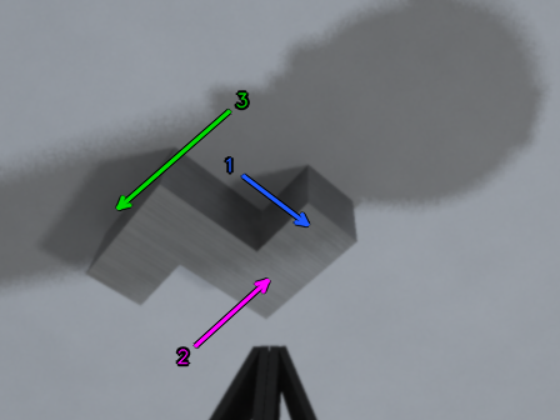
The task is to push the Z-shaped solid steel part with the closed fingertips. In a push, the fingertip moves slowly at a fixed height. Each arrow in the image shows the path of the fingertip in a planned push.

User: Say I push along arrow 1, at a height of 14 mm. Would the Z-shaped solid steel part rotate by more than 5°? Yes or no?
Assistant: Yes
